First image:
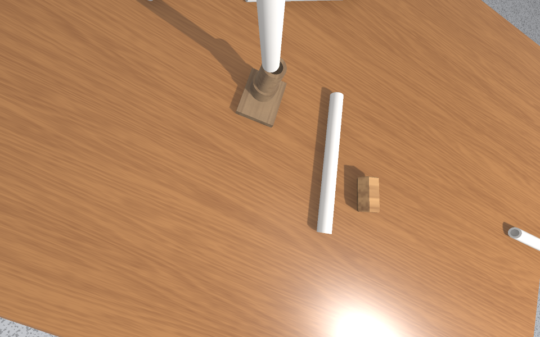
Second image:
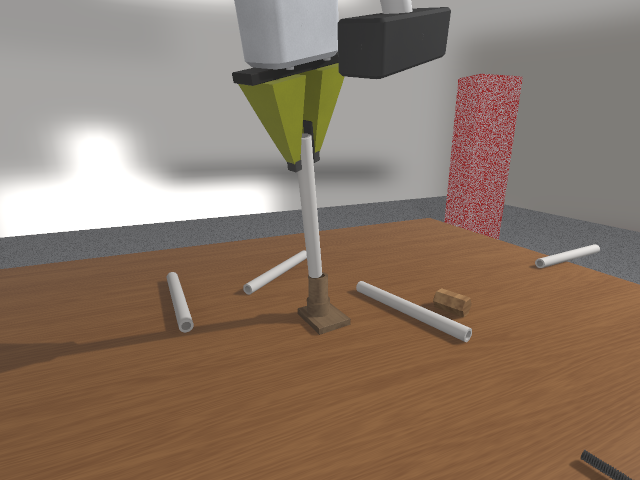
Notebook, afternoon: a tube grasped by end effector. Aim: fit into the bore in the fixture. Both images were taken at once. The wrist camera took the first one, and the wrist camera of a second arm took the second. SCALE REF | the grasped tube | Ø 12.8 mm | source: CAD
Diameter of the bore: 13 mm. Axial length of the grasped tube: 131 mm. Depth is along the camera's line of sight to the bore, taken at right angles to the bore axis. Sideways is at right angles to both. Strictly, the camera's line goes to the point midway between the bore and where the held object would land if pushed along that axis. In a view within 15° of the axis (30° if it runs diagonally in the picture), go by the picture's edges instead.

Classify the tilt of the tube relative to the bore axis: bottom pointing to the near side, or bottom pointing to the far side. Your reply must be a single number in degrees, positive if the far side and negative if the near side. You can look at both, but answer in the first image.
16
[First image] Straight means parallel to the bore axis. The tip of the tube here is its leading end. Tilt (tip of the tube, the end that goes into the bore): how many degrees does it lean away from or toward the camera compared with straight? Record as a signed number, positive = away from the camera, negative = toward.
16°
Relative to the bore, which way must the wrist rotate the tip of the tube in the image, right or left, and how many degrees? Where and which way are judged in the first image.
Left, 10 degrees
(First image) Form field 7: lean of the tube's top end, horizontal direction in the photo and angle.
Left, 10°
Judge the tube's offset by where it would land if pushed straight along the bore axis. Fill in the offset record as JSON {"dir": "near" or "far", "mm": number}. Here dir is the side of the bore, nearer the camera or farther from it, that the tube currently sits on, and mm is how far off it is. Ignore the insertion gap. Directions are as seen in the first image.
{"dir": "near", "mm": 2.1}
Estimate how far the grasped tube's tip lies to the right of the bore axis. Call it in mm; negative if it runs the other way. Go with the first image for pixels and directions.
-3.5
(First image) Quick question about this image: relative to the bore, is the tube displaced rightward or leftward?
It's displaced leftward.
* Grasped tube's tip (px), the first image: (270, 63)
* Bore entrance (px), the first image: (274, 66)
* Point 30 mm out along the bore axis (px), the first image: (288, 40)
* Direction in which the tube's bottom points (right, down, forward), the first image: [0.00, 0.00, 1.00]
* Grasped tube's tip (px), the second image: (315, 273)
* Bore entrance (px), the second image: (318, 275)
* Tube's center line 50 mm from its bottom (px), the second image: (311, 229)
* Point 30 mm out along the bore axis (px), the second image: (317, 245)
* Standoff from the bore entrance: 3.3 mm
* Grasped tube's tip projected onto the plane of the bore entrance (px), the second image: (315, 276)
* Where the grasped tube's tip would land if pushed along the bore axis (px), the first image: (269, 66)
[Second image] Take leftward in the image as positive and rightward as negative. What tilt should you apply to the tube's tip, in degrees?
3°
